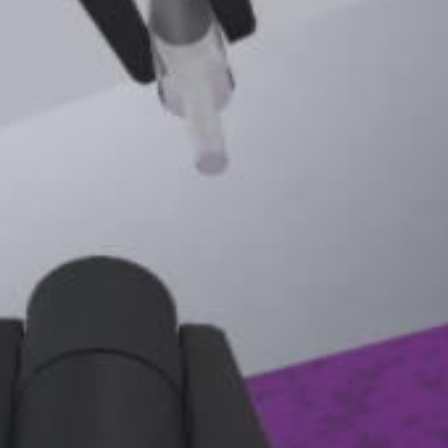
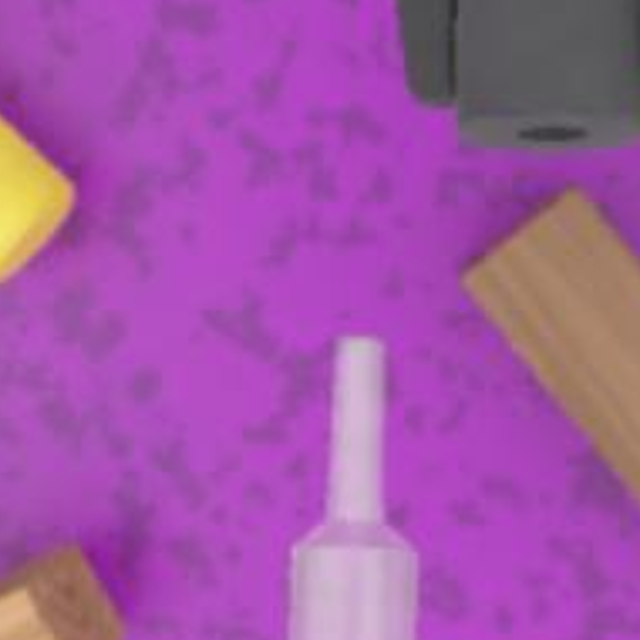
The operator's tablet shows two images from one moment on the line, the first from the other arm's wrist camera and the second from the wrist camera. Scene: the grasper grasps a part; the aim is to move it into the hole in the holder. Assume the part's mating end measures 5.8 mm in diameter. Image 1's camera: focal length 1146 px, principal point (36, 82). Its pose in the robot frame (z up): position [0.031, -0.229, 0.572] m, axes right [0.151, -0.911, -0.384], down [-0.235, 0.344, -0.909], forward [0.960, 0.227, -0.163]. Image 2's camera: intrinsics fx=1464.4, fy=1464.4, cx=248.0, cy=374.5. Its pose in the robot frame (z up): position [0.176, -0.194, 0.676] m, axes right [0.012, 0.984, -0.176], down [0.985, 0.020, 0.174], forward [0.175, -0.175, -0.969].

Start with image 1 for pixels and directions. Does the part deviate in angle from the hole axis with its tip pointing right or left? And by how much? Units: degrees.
Right, 3 deg
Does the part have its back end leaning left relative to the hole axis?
Yes
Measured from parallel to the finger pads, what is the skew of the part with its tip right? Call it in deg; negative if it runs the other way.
0
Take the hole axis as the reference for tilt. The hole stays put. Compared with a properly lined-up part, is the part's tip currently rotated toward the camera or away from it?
The tip is rotated 6° away from the camera.
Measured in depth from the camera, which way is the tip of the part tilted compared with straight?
Away from the camera
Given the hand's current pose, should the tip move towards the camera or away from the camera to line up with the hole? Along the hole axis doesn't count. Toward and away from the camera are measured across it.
Away
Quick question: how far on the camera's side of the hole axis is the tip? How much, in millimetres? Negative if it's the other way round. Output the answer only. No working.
10.5
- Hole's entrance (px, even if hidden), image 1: (101, 317)
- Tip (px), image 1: (212, 163)
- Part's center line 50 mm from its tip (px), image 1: (179, 10)
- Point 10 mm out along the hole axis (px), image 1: (102, 275)
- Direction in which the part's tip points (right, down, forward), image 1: [-0.01, 0.52, -0.85]
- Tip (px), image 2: (360, 342)
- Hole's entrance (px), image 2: (553, 134)
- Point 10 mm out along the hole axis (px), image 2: (551, 226)
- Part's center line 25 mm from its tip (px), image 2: (353, 579)
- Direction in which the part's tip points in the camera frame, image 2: [0.04, -0.99, 0.16]
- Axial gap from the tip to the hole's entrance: 23.0 mm
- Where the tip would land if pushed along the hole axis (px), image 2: (365, 127)
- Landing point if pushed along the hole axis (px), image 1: (225, 248)
